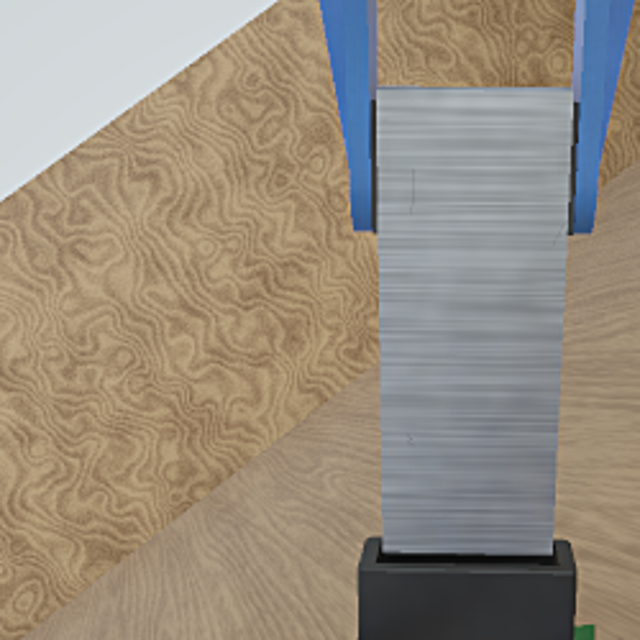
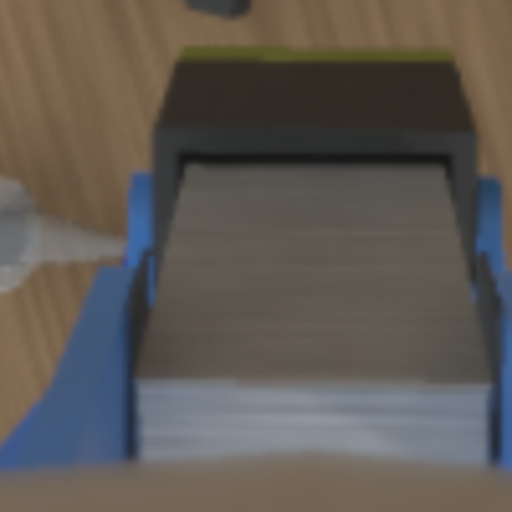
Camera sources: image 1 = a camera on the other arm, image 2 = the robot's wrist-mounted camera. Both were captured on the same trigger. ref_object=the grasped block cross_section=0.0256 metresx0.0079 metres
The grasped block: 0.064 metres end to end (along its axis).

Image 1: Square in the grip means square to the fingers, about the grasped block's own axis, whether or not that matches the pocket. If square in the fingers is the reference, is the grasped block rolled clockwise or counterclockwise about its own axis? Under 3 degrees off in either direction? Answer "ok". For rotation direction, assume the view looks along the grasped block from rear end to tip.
ok

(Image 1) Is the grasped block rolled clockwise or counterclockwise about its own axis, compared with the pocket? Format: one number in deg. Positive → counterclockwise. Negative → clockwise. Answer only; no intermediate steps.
0

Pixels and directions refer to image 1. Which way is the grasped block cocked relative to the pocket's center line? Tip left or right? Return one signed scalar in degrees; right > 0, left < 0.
0

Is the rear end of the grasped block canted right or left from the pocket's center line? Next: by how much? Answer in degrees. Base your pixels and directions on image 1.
0 degrees
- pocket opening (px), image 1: (467, 553)
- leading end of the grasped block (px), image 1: (467, 547)
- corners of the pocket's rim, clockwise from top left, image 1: (380, 541), (554, 543), (559, 565), (375, 562)
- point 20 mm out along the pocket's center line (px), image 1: (469, 425)
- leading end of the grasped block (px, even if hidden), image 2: (314, 203)
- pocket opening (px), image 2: (314, 200)
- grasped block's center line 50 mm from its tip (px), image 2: (313, 368)
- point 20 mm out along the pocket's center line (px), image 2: (314, 256)
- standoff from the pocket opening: 0.9 mm
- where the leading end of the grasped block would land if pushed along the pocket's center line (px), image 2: (314, 200)
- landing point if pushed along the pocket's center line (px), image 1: (467, 553)
